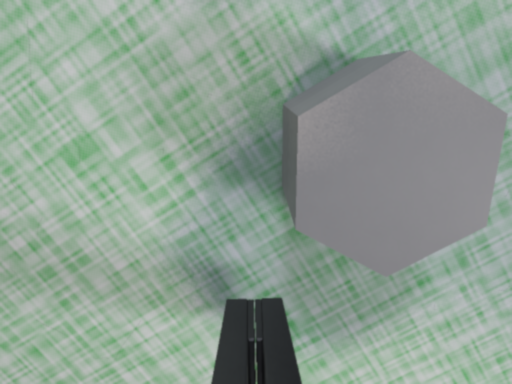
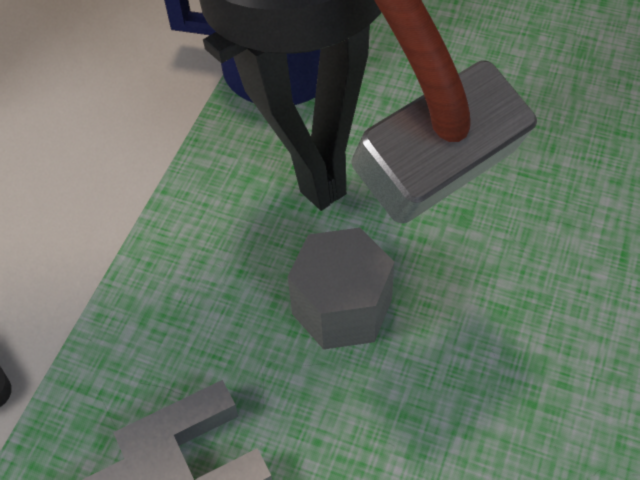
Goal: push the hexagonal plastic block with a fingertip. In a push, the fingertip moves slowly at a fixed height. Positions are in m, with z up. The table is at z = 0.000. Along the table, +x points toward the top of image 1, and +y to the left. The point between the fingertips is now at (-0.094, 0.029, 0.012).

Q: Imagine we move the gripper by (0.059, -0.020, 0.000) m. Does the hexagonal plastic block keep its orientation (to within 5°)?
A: No

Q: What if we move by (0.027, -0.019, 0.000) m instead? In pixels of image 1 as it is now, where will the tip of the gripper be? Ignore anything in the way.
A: (319, 241)

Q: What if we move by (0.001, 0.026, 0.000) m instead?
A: (170, 319)
